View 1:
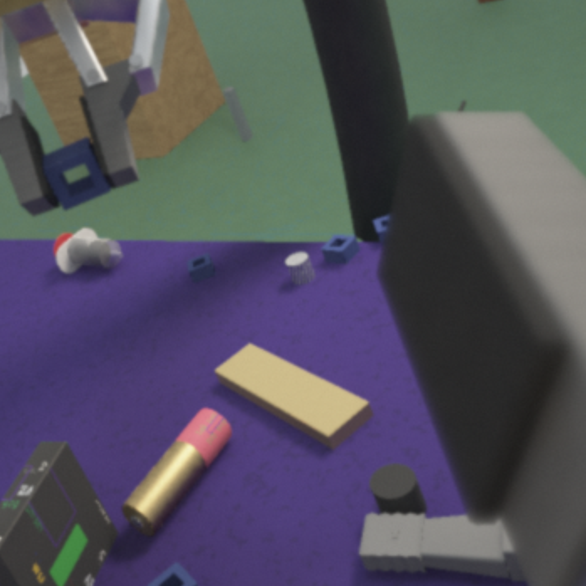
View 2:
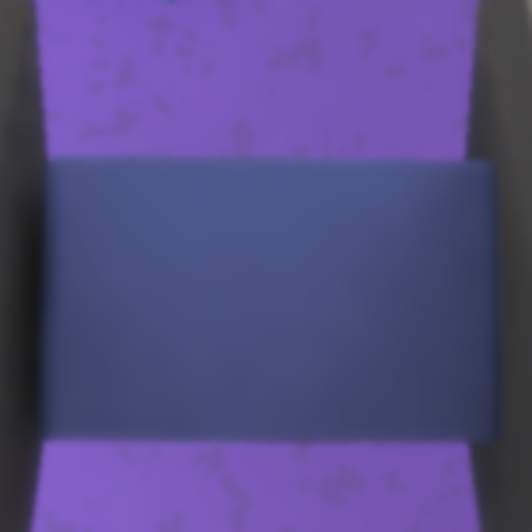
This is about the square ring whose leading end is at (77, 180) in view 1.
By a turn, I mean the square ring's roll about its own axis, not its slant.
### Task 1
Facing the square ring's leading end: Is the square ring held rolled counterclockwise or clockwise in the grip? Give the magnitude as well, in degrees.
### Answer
5° counterclockwise
